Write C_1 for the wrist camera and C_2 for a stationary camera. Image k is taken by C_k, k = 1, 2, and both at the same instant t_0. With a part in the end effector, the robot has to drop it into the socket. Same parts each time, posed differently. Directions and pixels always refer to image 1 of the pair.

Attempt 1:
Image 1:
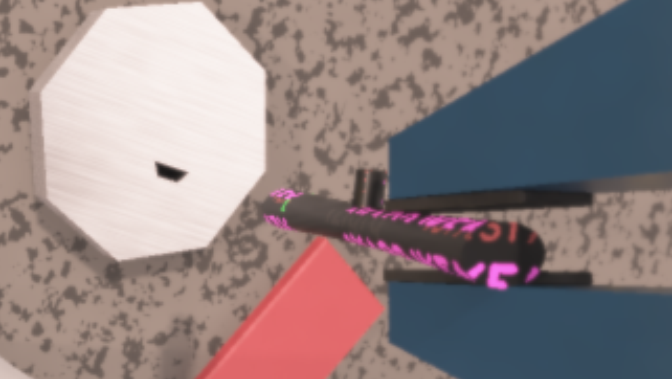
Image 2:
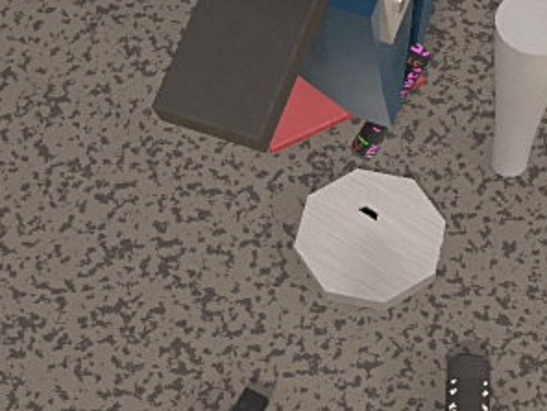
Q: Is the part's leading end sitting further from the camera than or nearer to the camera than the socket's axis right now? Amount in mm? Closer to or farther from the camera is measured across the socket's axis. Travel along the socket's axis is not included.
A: Further, 3.9 mm

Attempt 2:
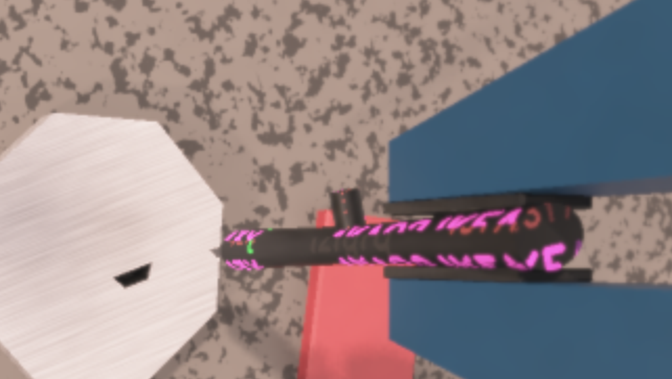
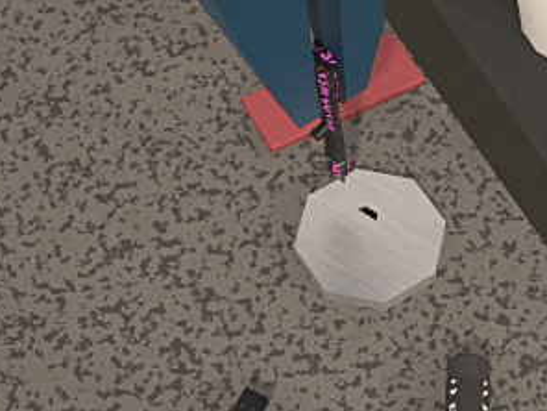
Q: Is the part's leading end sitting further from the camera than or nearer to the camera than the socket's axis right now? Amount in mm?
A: Further, 8.4 mm

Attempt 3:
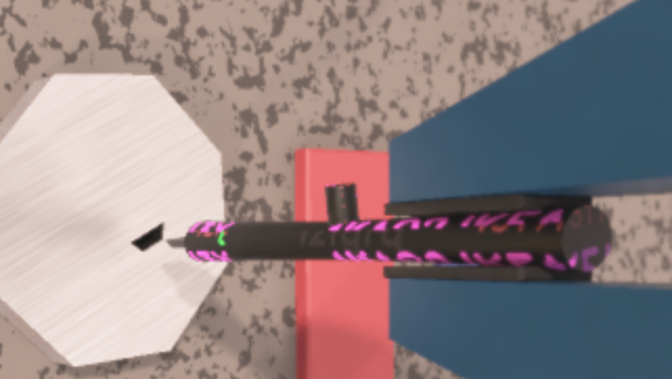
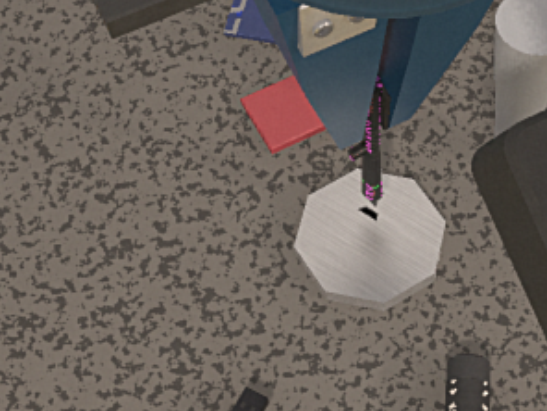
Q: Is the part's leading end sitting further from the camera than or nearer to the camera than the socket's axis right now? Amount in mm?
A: Nearer, 1.4 mm

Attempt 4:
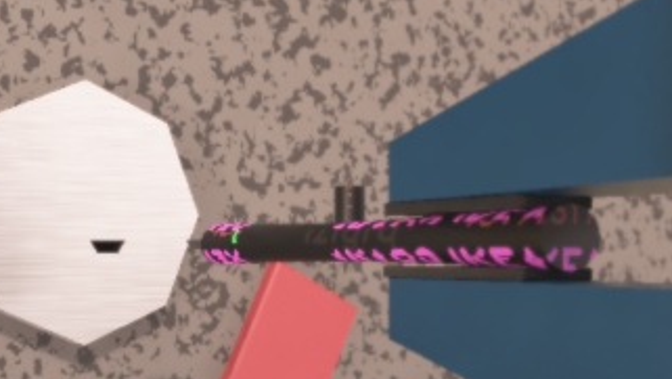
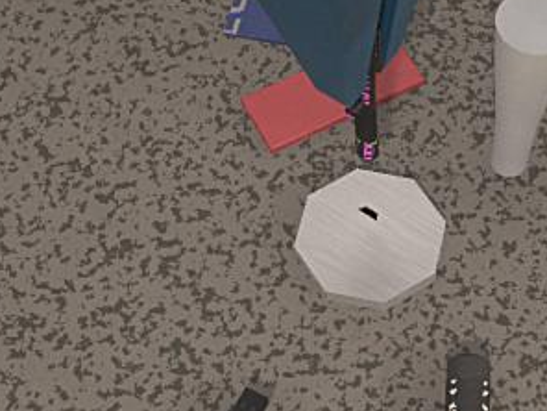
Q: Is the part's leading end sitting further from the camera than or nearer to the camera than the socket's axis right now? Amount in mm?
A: 0.0 mm
